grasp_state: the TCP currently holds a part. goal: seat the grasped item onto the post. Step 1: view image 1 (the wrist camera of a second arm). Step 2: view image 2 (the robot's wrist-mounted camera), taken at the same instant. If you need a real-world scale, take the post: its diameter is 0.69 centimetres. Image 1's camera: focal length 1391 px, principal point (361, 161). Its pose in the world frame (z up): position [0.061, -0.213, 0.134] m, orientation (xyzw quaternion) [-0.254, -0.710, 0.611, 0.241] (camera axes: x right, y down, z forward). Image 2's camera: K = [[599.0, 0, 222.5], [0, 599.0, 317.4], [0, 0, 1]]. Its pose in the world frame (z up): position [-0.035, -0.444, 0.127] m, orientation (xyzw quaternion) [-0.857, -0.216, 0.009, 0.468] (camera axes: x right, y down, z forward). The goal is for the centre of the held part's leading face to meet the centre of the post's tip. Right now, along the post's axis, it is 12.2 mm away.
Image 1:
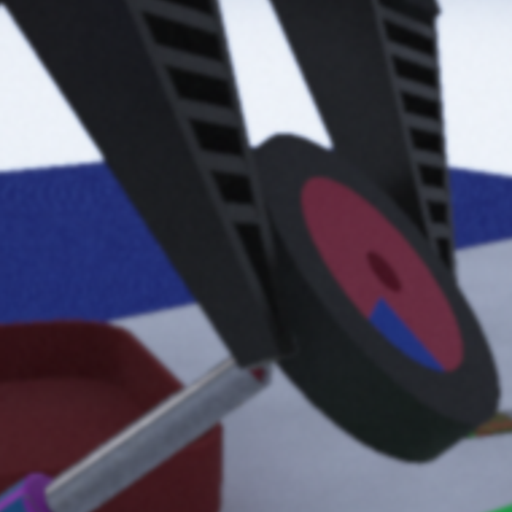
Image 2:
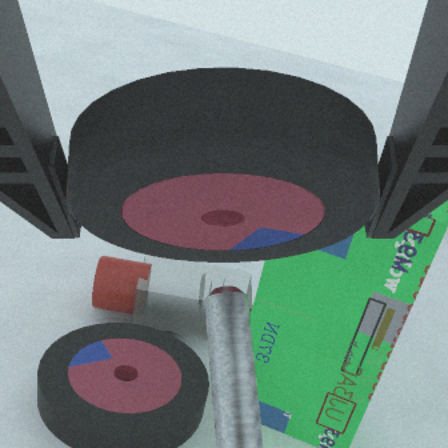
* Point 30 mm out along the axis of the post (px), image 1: (431, 242)
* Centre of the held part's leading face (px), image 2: (222, 218)
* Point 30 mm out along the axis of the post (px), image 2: (209, 120)
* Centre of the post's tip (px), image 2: (225, 289)
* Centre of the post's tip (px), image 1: (264, 360)
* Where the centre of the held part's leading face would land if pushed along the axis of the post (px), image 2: (229, 290)
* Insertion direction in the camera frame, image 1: [-0.79, 0.57, 0.23]
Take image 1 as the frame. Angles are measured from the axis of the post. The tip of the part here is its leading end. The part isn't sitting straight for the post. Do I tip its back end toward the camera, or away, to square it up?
Away
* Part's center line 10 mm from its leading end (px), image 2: (222, 161)
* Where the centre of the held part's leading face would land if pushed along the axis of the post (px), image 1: (263, 362)
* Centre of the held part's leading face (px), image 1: (329, 315)
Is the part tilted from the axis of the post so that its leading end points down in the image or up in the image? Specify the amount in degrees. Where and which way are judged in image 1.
Down, 3°
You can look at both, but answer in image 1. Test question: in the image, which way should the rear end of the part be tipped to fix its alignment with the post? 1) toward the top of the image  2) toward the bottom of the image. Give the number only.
2
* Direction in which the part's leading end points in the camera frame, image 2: [0.00, 0.98, -0.21]
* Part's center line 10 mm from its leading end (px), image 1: (382, 273)
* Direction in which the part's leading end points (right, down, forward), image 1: [-0.73, 0.61, 0.30]
